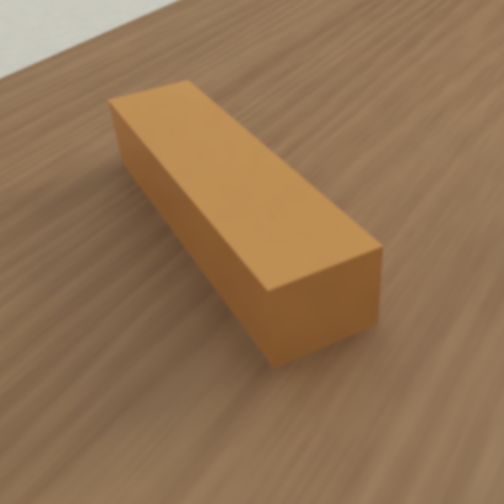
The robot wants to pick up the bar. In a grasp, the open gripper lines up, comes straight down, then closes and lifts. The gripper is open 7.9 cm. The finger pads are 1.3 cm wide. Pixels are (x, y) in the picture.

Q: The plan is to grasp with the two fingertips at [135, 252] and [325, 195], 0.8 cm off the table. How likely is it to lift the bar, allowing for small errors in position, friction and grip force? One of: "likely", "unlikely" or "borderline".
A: likely
